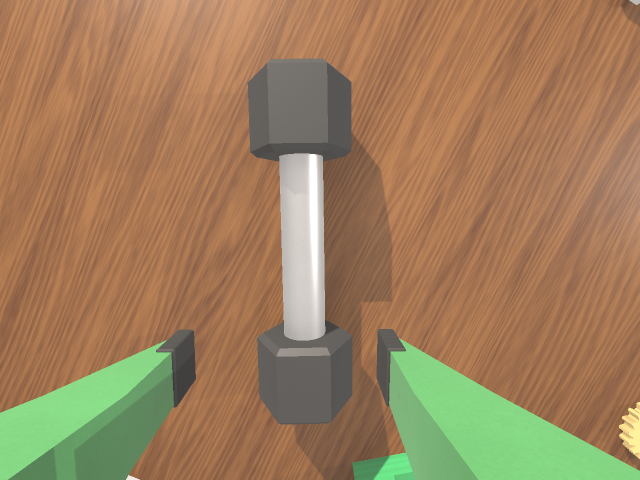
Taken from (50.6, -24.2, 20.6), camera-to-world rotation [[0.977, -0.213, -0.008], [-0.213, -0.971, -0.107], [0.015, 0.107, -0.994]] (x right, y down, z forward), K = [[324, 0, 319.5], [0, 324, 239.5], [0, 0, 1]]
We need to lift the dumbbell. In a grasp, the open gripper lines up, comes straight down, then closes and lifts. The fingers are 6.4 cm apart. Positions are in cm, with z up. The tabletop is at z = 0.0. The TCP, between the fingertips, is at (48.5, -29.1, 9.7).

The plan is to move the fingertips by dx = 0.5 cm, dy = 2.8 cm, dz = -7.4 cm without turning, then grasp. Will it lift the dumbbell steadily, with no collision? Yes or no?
Yes
